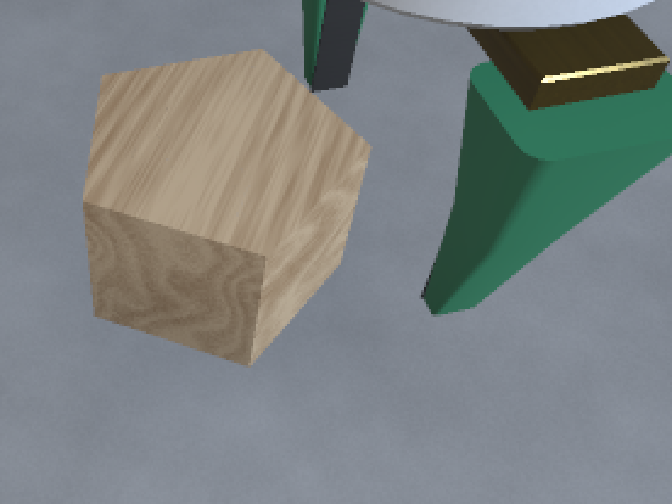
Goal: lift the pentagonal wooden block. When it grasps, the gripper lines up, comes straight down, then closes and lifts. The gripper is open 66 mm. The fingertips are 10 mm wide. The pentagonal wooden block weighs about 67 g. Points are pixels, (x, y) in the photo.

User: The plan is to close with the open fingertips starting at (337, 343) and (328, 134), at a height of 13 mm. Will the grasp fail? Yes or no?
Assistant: Yes
